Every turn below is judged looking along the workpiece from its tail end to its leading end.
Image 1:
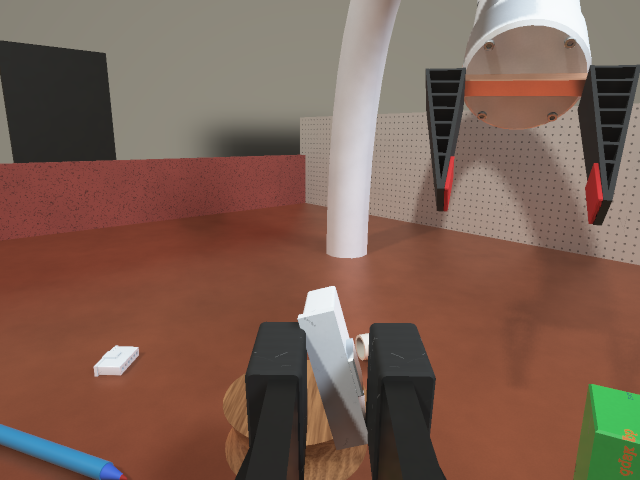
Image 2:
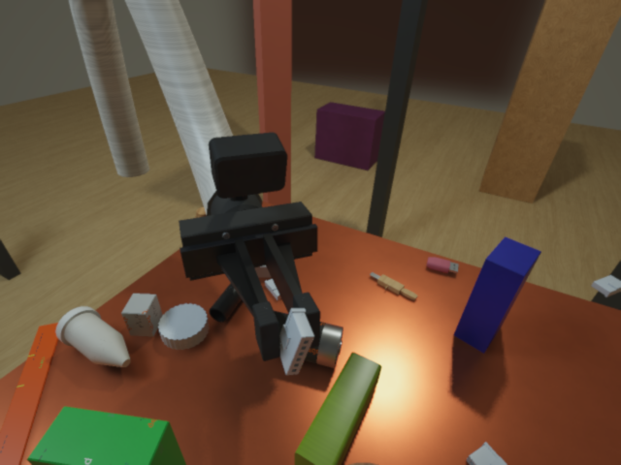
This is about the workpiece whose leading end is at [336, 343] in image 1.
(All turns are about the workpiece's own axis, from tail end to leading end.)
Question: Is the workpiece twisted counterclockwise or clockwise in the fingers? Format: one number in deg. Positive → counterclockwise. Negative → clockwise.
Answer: 15
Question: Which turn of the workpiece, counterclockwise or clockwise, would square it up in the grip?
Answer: Clockwise
